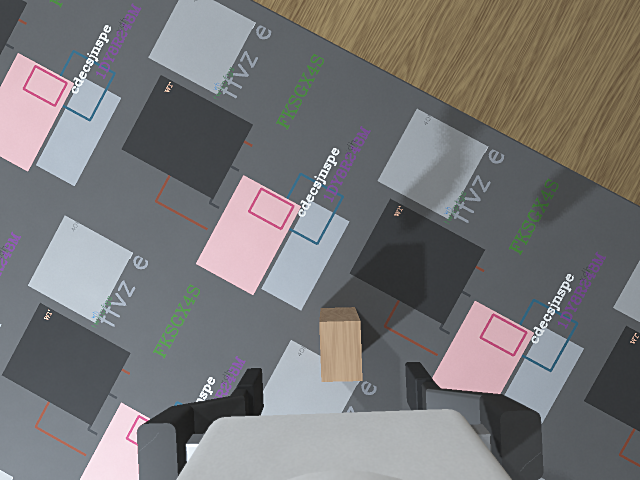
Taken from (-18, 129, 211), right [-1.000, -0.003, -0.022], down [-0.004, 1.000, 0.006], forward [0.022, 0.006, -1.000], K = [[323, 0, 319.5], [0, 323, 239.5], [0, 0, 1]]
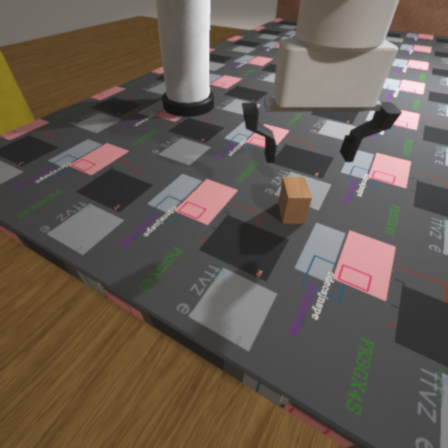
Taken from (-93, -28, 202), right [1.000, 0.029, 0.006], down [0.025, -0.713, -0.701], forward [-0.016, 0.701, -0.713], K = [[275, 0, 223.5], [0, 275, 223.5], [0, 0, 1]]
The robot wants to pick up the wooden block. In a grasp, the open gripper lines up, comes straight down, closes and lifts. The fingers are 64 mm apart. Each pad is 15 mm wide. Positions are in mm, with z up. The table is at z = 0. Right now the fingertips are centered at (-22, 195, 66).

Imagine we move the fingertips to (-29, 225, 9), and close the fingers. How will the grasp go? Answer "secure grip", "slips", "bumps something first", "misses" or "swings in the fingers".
misses

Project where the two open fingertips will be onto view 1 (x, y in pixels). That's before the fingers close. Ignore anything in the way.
(292, 393) and (395, 389)

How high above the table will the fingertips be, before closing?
9 mm

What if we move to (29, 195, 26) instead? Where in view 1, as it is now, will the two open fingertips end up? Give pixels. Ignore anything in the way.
(188, 354) and (299, 350)

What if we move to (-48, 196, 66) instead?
(321, 391) and (464, 386)

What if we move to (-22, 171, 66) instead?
(263, 335) and (406, 329)

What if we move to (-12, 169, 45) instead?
(251, 318) and (376, 313)
